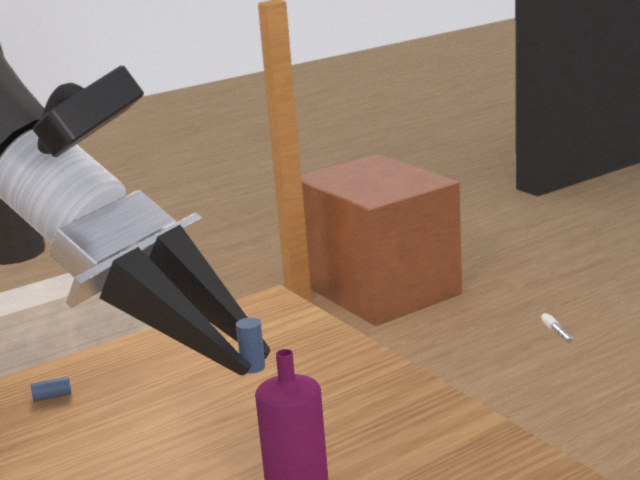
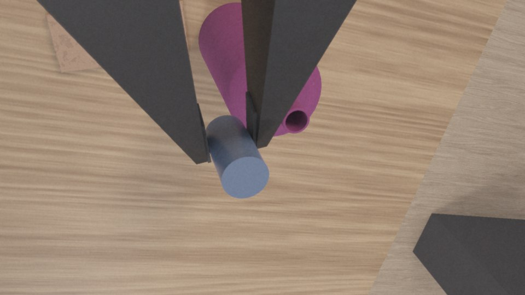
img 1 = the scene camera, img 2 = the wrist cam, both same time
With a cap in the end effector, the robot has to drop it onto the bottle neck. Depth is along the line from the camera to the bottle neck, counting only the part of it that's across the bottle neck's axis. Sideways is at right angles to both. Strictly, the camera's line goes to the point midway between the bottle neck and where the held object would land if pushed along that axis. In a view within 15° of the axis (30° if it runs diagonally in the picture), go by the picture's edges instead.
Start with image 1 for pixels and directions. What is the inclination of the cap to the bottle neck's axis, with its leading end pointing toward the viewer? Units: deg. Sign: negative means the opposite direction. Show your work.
Leading end at (253, 367)
30 mm back along its center line: (248, 325)
If it were straight, that would be at (248, 325)
The difference has a component of 0.2 px away from the viewer
At about 0.7 px/mm, that's 0.2 / 0.7 = 0.3 mm
Its tail end leans asin(0.3 / 30) = 1° that way, so its leading end points toward the viewer
Final answer: 1
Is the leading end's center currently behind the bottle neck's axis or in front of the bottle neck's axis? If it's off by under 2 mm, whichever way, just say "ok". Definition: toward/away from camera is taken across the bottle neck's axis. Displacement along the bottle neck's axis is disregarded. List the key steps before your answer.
Image 1: leading end at (253, 367), bottle neck at (284, 352)
Image 2: leading end at (225, 133), bottle neck at (296, 121)
Let g be the gap along the axis, d the offset away from image 1's camera, and s the offset to the right in image 1
s ≈ -21.1 mm
In image 1 it looks -7.5 mm out along the axis: 0.89 g + 0.47 d + 0.01 s = -7.5
In image 2 it looks -24.4 mm across the axis (right is positive): 0.98 d + 0.21 s = -24.4
Solving: g = 2.6 mm, d = -20.4 mm
Final answer: In front
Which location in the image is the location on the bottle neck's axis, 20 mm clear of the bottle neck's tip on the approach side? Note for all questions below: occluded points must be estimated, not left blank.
(281, 325)
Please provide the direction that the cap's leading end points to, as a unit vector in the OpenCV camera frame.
[0.07, 0.93, 0.36]
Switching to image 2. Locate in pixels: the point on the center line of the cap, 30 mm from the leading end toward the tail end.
(244, 175)
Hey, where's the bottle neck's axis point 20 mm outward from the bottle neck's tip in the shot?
(314, 144)
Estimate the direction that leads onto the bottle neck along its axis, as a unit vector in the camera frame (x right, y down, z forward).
[-0.26, -0.48, 0.84]
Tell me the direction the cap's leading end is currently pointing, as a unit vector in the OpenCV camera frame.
[-0.27, -0.47, 0.84]
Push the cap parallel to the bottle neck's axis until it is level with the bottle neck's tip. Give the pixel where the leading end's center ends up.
(223, 130)
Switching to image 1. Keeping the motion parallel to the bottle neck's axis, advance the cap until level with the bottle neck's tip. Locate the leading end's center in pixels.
(253, 371)
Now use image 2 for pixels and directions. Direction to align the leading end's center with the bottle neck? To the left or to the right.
Right
